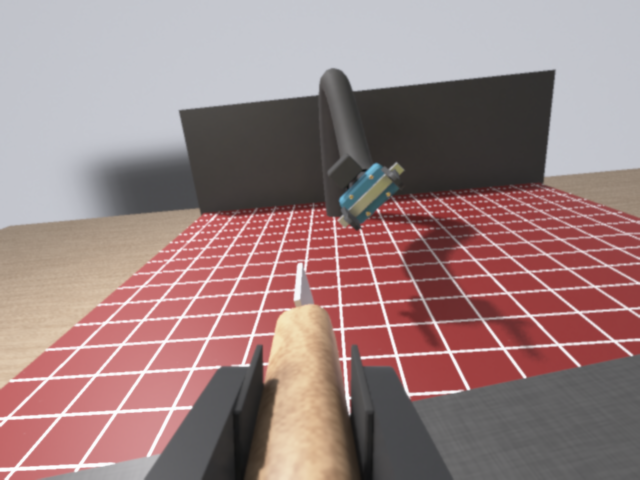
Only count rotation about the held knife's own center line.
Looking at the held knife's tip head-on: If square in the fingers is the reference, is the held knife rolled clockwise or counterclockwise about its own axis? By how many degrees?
clockwise, 15°

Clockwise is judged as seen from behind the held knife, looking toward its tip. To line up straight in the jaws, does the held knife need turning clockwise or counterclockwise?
clockwise
